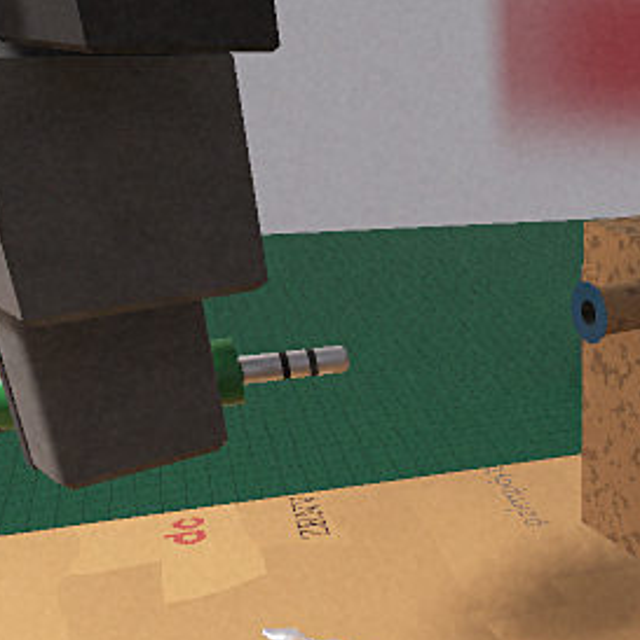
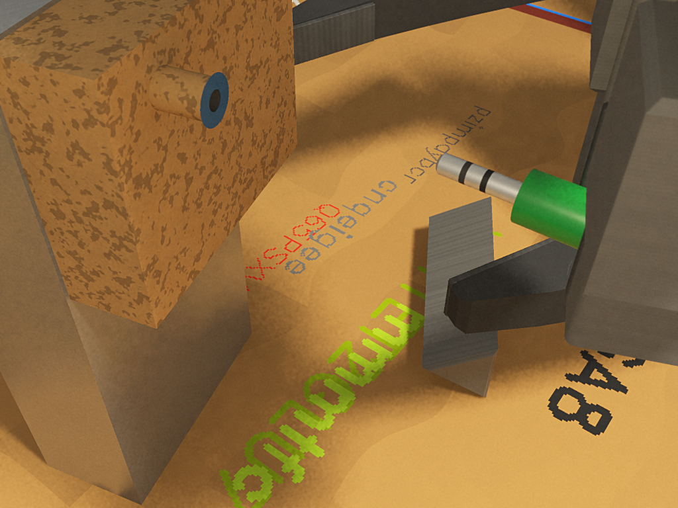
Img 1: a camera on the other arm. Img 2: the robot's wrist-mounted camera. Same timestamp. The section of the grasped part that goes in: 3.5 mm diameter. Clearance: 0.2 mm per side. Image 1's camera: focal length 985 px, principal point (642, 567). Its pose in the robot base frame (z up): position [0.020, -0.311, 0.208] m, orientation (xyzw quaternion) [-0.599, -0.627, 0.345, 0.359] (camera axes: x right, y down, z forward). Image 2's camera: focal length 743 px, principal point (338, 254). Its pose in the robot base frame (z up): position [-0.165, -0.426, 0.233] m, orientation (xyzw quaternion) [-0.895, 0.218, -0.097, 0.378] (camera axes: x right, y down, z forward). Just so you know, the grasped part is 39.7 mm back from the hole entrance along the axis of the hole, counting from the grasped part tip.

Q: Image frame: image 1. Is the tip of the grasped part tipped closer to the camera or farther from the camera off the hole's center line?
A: Closer
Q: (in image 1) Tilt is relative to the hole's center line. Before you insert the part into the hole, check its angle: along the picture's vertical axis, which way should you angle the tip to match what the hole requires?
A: Up
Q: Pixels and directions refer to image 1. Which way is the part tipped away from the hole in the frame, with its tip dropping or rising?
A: dropping
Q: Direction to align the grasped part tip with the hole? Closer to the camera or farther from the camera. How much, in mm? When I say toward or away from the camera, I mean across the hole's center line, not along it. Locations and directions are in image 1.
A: Closer, 1 mm
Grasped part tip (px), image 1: (346, 358)
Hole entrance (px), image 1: (588, 313)
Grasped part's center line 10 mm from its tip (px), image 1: (269, 367)
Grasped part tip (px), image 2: (439, 162)
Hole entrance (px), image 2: (214, 100)
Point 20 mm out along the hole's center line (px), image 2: (323, 127)
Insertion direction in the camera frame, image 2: [-0.93, -0.27, 0.27]
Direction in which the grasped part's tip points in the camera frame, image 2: [-0.83, -0.40, 0.39]
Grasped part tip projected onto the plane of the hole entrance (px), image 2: (212, 106)
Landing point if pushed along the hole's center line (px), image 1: (584, 315)
